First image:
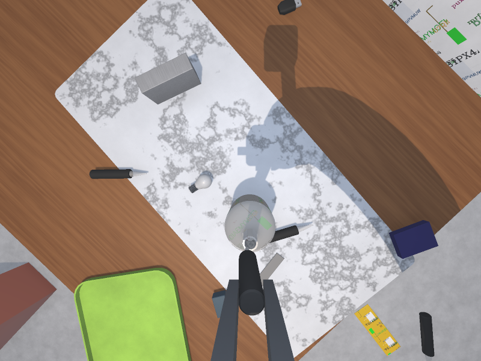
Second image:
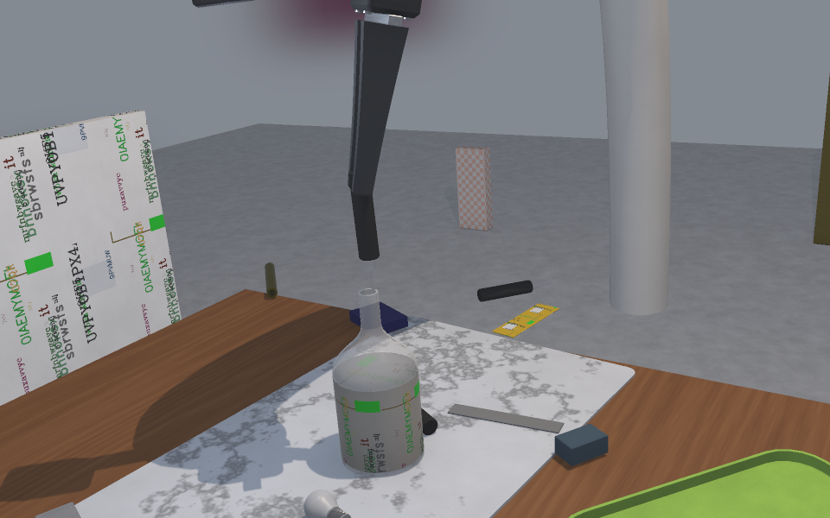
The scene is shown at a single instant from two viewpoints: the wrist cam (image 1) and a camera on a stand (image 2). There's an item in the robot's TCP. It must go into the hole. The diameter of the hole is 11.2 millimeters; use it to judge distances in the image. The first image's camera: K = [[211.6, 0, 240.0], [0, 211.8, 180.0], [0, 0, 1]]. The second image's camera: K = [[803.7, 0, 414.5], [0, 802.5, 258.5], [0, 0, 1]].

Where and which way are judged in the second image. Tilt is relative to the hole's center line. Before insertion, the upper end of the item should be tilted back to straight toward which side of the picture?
Right
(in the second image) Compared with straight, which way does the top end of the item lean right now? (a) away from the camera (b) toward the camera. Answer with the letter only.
a
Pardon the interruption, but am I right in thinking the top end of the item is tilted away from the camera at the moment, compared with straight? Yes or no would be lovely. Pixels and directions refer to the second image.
Yes
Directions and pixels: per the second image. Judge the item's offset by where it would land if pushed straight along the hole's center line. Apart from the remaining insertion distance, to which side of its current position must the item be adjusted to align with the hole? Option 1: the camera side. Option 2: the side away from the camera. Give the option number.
2
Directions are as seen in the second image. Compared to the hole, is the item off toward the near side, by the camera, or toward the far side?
Toward the near side, 3.0 mm.
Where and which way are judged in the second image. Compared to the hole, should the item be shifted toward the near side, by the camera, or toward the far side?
Toward the far side, 3.0 mm.
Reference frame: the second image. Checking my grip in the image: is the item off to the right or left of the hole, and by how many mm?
Right, 4.0 mm
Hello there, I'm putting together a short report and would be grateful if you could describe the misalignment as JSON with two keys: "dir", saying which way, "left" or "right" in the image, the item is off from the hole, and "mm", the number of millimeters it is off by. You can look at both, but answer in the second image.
{"dir": "right", "mm": 4.0}
